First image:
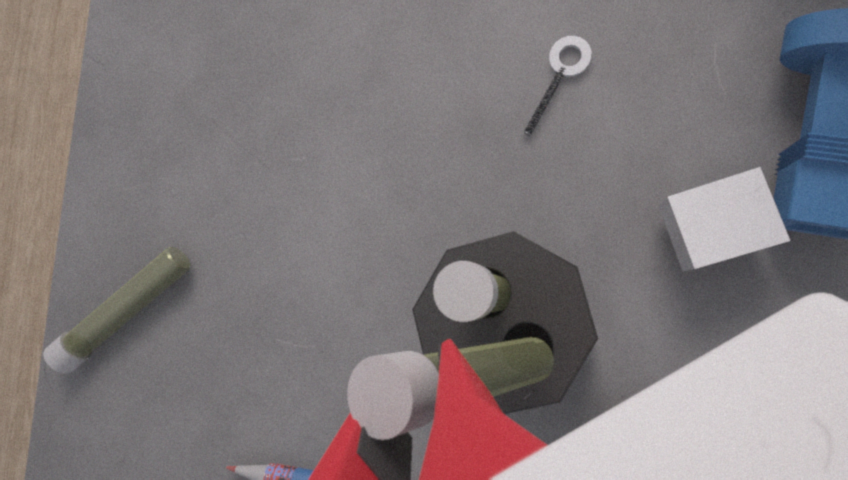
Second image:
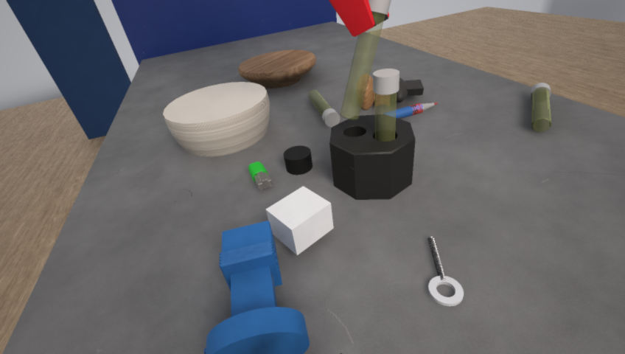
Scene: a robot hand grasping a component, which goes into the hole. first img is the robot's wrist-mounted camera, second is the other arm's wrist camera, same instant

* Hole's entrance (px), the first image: (527, 348)
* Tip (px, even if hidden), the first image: (533, 359)
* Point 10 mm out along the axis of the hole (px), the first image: (525, 350)
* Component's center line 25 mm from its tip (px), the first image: (502, 367)
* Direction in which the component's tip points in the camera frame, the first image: [0.55, 0.07, 0.83]
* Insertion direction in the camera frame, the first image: [0.25, 0.09, 0.96]
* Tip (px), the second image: (349, 117)
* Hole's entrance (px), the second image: (354, 131)
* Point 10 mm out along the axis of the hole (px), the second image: (354, 119)
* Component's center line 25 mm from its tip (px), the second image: (356, 85)
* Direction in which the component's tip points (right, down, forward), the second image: [-0.18, 0.88, 0.45]
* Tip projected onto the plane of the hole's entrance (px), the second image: (349, 130)
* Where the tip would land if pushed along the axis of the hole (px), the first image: (535, 355)
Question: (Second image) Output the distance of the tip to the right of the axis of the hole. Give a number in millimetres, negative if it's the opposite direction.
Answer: -4
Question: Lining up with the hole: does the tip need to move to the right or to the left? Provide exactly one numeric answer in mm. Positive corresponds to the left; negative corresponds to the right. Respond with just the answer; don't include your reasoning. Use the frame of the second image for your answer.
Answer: -4
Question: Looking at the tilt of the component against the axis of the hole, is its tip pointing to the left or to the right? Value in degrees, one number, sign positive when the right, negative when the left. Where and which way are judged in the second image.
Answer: -16
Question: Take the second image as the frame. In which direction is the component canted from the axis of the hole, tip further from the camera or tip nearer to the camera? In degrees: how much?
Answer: 10° nearer
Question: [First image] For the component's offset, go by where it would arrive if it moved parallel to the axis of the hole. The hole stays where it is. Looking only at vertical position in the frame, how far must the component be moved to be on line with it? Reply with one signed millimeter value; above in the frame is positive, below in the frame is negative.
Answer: +3 mm
